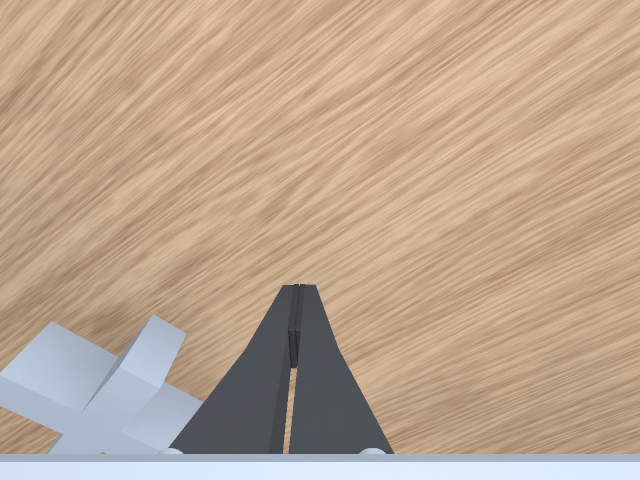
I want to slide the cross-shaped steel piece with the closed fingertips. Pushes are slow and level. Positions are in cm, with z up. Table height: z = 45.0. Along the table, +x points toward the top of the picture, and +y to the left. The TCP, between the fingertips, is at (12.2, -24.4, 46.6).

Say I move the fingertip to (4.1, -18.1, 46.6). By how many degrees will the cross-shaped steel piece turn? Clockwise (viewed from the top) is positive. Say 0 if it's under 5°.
30

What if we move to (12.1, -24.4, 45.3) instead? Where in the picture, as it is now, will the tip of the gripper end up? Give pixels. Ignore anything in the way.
(302, 283)

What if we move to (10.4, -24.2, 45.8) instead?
(299, 326)

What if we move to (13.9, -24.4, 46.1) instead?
(302, 252)

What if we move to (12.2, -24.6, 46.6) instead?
(307, 301)
